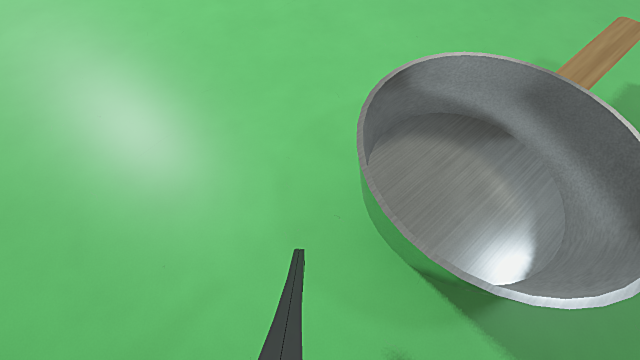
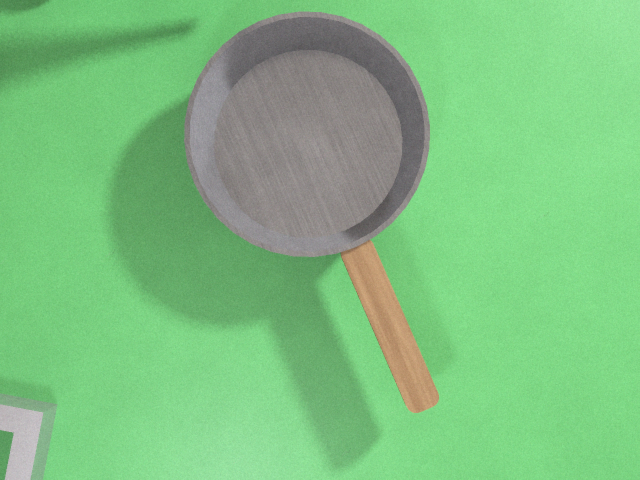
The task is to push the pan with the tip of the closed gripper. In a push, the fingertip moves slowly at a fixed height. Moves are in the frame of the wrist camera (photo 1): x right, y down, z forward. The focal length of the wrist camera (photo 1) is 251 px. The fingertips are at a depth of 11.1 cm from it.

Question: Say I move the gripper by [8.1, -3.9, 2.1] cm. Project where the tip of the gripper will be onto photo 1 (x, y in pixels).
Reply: [457, 168]

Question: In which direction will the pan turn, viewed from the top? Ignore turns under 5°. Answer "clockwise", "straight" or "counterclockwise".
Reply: straight

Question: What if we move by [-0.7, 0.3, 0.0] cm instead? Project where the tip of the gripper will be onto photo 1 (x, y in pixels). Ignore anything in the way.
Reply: [283, 261]

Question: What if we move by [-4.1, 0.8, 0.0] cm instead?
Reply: [207, 273]

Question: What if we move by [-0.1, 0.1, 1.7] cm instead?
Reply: [300, 246]

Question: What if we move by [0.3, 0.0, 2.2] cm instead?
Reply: [309, 242]

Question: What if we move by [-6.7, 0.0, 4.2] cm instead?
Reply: [195, 234]
